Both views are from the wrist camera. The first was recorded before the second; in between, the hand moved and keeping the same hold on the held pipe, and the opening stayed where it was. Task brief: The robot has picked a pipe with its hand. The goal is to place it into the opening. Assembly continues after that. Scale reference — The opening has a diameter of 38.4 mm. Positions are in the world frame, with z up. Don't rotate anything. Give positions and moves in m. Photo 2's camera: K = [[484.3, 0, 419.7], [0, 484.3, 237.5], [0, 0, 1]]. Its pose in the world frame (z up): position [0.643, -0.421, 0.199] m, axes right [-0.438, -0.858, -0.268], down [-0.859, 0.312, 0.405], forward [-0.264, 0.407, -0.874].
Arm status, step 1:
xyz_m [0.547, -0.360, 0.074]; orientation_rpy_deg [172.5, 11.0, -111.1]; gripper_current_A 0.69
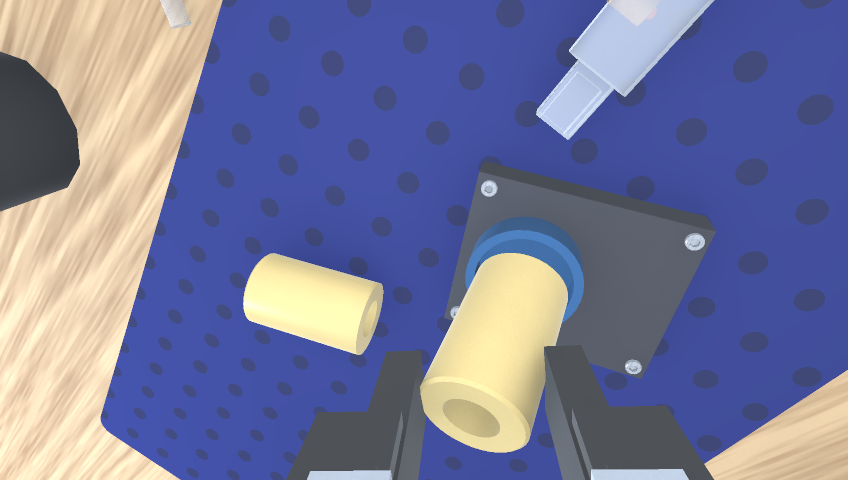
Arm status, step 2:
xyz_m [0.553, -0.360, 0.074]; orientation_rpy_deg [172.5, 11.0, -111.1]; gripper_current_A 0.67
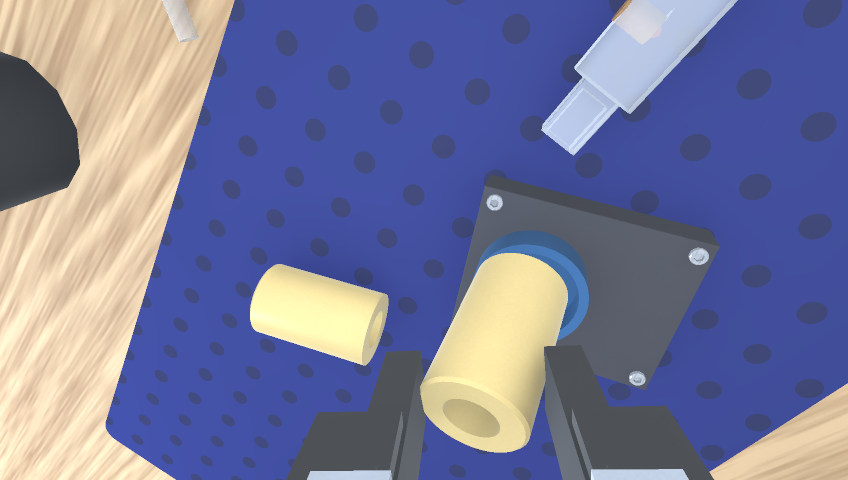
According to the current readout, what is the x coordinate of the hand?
0.553 m
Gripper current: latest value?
0.67 A
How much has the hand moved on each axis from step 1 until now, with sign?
[0.006, 0.000, 0.000]
